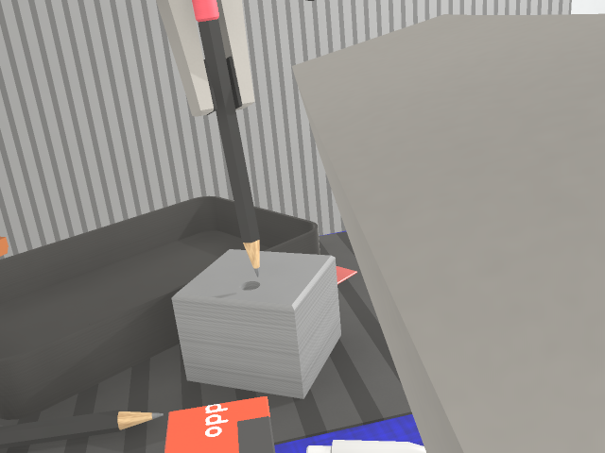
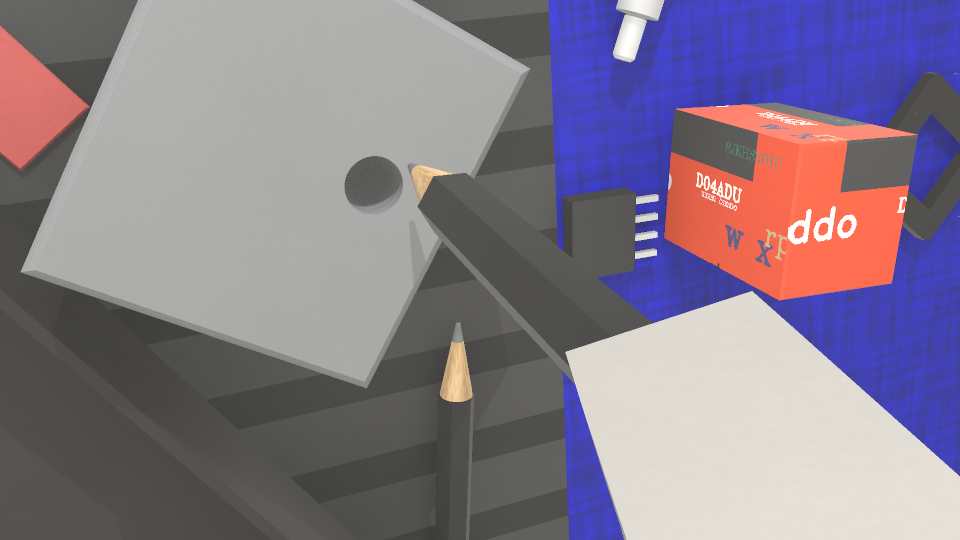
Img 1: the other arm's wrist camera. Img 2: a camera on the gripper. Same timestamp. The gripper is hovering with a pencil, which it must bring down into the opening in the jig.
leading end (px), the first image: (258, 276)
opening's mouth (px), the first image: (250, 285)
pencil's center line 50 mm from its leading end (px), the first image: (239, 180)
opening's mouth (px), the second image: (374, 185)
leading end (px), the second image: (410, 165)
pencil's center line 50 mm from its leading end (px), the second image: (533, 280)
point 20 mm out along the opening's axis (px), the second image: (404, 216)
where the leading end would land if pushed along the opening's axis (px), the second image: (400, 157)
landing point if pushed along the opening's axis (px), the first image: (259, 288)
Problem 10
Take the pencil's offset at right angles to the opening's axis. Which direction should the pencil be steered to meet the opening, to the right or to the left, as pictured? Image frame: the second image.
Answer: It should be steered to the left.
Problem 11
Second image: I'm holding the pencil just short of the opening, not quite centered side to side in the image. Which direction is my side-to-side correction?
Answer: Leftward.
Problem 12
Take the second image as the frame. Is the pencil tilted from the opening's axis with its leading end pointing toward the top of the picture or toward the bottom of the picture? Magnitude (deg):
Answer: up, 3 degrees
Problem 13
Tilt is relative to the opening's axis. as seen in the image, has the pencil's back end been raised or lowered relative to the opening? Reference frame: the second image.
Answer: it's been lowered.
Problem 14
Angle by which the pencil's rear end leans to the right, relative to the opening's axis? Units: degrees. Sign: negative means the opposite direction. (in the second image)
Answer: 1
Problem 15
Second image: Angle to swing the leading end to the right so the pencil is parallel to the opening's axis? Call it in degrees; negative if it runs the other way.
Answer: 1
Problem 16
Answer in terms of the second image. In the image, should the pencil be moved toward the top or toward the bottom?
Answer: Bottom
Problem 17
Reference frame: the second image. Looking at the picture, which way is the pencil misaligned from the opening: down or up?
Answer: Up
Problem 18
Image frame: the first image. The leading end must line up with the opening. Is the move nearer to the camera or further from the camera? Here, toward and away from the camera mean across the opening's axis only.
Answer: further
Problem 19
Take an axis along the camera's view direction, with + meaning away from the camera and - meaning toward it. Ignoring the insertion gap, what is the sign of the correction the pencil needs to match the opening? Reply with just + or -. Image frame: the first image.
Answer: +
